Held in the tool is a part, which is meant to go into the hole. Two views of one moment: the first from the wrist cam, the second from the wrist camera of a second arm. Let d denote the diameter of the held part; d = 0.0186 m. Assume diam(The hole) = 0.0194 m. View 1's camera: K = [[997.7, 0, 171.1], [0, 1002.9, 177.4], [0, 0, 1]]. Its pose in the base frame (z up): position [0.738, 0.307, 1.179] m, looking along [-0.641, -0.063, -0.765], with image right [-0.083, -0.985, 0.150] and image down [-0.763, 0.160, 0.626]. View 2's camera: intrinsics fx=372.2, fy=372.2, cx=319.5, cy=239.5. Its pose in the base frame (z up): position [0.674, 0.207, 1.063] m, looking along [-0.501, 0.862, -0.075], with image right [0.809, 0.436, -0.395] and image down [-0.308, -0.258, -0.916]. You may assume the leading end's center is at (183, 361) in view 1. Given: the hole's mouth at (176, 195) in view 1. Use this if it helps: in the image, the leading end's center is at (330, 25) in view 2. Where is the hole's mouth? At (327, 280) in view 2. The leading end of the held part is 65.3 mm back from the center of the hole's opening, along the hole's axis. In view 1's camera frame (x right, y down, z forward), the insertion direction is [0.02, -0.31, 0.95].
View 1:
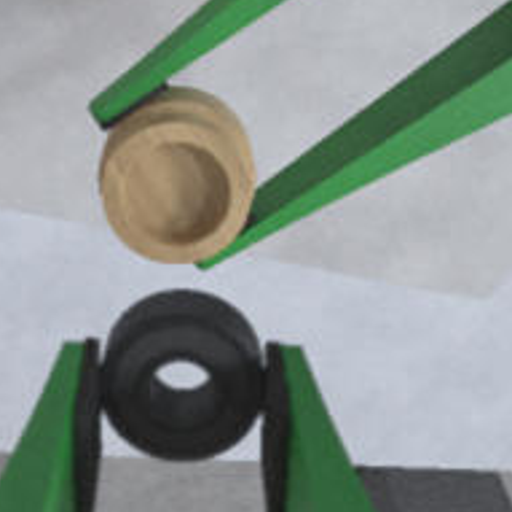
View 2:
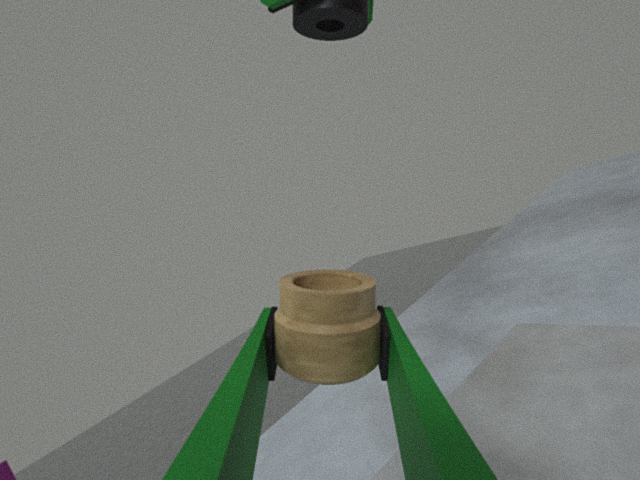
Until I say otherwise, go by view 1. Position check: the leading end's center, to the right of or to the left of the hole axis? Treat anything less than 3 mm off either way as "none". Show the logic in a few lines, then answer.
Leading end at (183, 361), hole at (176, 195)
Gap along the axis ≈ 65.3 mm
Pushed straight in, it lands at (185, 185)
Its miss has a component of 9.1 px right
Scale that way ≈ 5.56 px/mm
Offset = 9.1 / 5.56 = 1.6 mm
So: none

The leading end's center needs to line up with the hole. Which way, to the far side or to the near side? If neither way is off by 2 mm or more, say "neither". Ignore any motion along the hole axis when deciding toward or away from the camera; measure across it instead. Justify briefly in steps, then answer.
View 1: leading end at (183, 361), hole at (176, 195)
View 2: leading end at (330, 25), hole at (327, 280)
Let g be the gap along the axis, d the offset away from view 1's camera, and s the offset to the right in view 1
s ≈ 1.6 mm
In view 1 it looks 19.4 mm out along the axis: 0.32 g + 0.95 d - 0.01 s = 19.4
In view 2 it looks 62.6 mm out along the axis: 0.97 g + 0.14 d - 0.21 s = 62.6
Solving: g = 65.1 mm, d = -1.5 mm
So: neither

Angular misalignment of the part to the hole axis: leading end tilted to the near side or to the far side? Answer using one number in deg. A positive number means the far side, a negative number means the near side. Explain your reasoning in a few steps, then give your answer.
If it were straight, the part would be seen about 28° from end-on
It's seen about 28° from end-on
Its rear end leans 28 - 28 = 0°
So: 0
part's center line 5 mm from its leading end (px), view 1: (181, 383)
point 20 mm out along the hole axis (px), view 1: (174, 235)
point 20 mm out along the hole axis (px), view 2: (327, 208)
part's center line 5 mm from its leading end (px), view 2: (330, 4)
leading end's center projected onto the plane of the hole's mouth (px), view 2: (329, 282)
